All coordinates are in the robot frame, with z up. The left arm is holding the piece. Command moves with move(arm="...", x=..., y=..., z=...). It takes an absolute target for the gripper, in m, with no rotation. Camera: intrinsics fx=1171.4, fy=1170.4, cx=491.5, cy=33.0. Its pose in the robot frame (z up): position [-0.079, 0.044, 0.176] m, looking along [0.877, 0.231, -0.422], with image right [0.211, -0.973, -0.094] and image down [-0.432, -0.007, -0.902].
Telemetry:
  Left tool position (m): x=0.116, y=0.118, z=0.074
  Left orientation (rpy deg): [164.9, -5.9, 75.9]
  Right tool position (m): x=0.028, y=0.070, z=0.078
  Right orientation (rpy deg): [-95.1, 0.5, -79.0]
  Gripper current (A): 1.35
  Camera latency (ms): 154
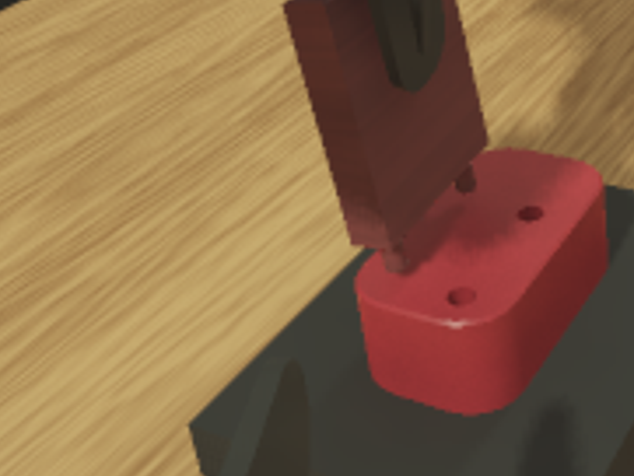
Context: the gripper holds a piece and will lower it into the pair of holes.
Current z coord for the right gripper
0.078
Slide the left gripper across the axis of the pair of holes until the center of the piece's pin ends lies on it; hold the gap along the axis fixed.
move(arm="left", x=0.112, y=0.104, z=0.074)
